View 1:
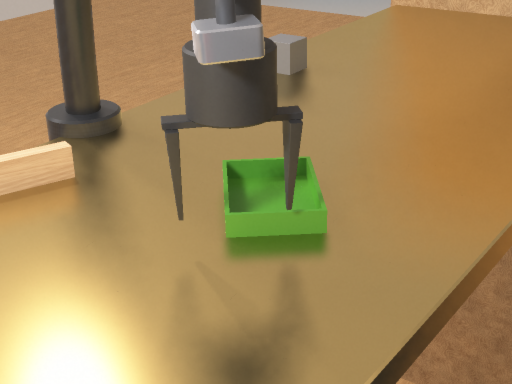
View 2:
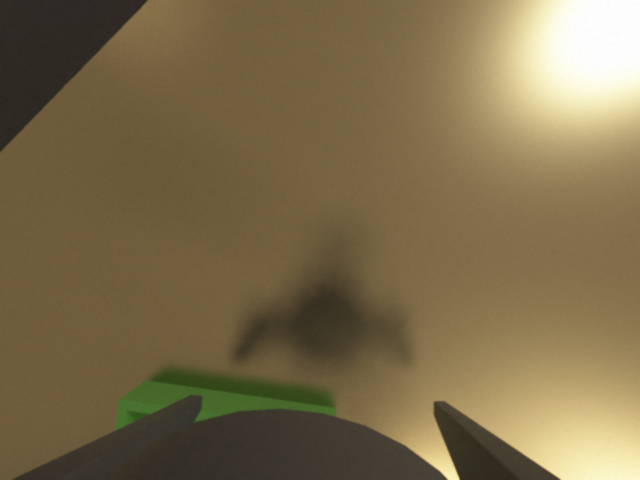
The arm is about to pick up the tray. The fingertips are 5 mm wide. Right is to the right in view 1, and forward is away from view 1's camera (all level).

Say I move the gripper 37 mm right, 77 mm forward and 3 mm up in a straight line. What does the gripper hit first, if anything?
Nothing
